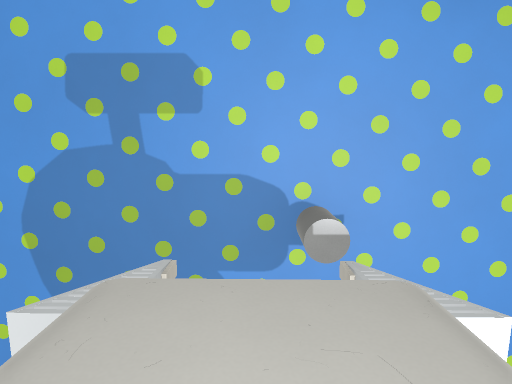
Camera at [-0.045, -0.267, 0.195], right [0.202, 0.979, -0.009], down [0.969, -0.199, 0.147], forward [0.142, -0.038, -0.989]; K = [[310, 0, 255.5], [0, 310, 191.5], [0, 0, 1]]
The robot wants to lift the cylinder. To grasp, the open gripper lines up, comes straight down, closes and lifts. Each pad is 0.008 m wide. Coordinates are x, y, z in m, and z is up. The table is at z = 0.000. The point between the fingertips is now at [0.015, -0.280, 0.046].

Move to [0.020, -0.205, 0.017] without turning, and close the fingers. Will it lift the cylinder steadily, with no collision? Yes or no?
No
